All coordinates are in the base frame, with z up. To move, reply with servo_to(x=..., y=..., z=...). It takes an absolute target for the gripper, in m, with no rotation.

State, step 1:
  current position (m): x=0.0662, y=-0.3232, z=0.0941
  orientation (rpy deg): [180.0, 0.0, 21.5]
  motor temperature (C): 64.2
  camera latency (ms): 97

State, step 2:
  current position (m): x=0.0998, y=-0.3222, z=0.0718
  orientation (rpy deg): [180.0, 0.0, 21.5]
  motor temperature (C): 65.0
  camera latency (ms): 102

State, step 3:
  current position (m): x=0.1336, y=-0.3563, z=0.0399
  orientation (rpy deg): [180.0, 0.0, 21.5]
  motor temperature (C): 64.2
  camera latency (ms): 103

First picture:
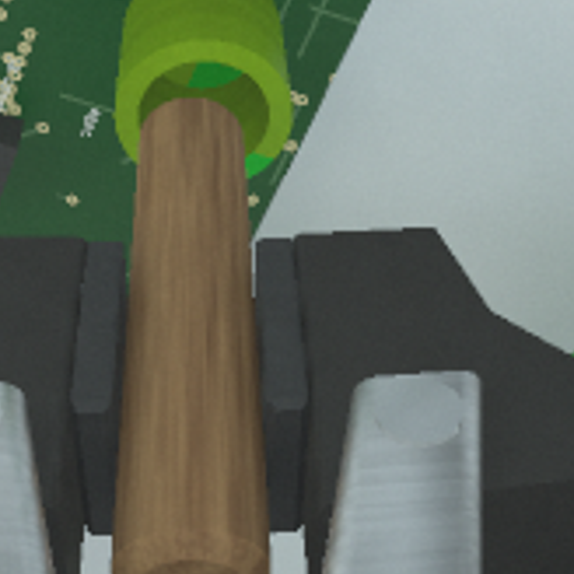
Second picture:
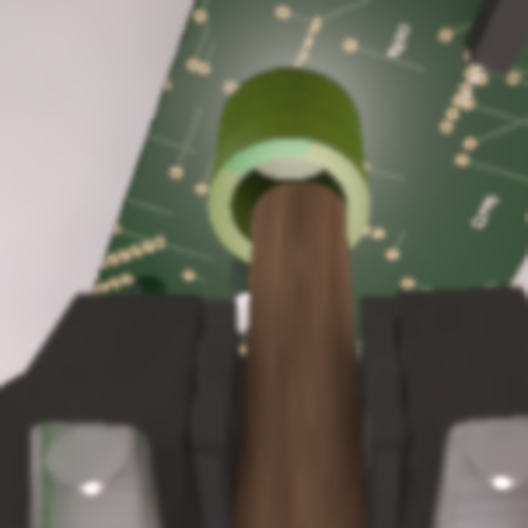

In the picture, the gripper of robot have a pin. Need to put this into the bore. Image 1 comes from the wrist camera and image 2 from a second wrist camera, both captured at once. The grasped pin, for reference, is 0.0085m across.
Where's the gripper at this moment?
x=0.1336, y=-0.3563, z=0.0399
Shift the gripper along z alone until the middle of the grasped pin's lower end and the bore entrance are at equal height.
servo_to(x=0.1336, y=-0.3563, z=0.0383)
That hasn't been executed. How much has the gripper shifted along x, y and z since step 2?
x=0.0338, y=-0.0341, z=-0.0319
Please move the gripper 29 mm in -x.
servo_to(x=0.1046, y=-0.3563, z=0.0399)
